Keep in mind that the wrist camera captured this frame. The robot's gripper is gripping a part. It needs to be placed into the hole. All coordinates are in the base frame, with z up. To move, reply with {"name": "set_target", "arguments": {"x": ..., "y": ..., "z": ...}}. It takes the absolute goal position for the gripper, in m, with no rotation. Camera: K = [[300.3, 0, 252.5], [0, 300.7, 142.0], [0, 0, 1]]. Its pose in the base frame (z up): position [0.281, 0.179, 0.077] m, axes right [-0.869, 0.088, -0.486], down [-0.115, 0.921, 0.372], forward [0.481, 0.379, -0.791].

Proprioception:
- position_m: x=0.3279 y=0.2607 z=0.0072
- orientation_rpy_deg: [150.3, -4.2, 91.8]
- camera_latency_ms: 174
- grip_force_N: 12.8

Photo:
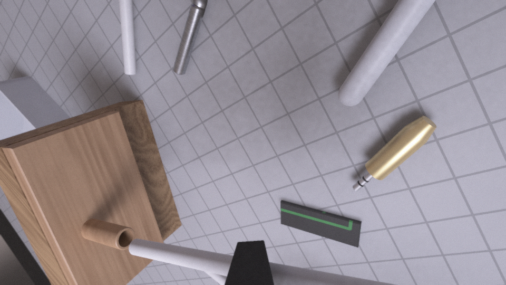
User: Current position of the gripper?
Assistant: x=0.3279 y=0.2607 z=0.0072
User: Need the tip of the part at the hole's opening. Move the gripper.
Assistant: {"name": "set_target", "arguments": {"x": 0.3393, "y": 0.2622, "z": 0.0041}}
